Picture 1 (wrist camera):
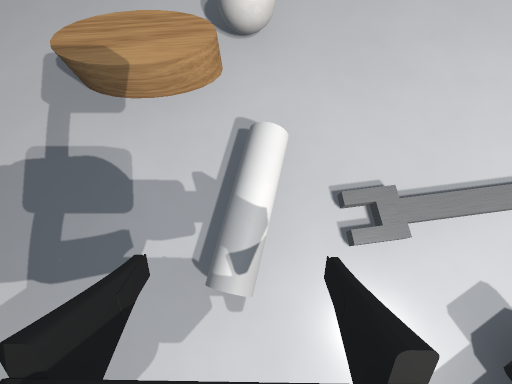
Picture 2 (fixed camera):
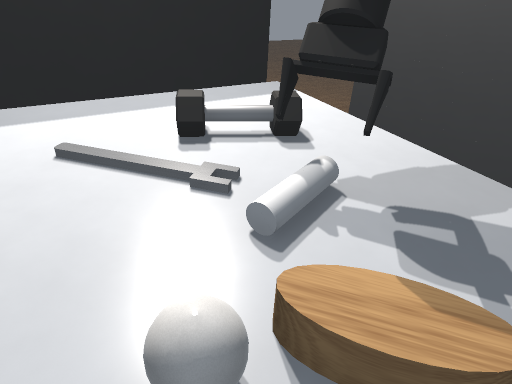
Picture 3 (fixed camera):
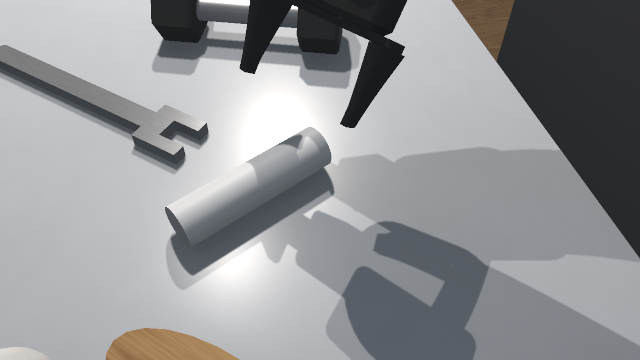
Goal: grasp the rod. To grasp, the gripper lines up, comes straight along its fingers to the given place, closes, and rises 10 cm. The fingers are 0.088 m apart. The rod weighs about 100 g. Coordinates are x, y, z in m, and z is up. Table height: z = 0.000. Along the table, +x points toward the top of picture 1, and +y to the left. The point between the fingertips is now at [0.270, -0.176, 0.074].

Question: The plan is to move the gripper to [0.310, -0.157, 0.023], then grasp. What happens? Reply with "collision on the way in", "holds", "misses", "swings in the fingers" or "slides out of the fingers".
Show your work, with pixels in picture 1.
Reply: Open fingertips: [159, 210] and [277, 212]
Their height above the table: 0.023 m
Way in: clear.
The fingers overlap it by 0.020 m from their tips.
Width at the pads: 0.036 m
Once gripped, the pads press on it about 25° from head-on.
Weight: about 100 g
Center of mass: [250, 204]
The pads can hold that.
Answer: holds
